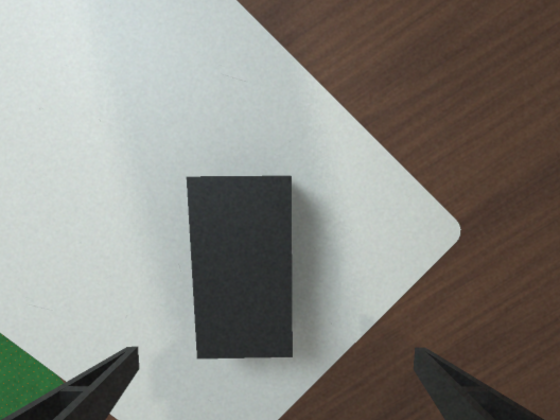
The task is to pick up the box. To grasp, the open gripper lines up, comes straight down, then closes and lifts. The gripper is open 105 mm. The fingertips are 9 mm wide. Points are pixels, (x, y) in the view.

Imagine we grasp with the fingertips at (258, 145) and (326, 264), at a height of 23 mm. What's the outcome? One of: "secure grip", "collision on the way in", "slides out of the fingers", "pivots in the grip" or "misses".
slides out of the fingers
